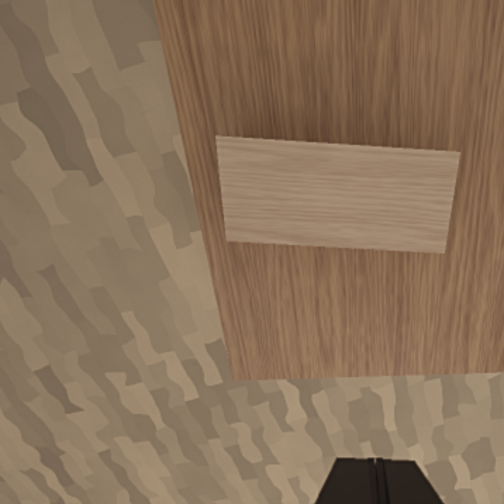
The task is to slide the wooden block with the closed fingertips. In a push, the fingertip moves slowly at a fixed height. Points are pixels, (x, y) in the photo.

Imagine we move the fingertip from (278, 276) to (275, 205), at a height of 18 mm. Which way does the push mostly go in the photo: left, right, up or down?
up

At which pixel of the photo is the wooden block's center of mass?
(338, 196)

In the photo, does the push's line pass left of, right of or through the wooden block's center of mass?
Left of it

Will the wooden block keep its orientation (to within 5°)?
No
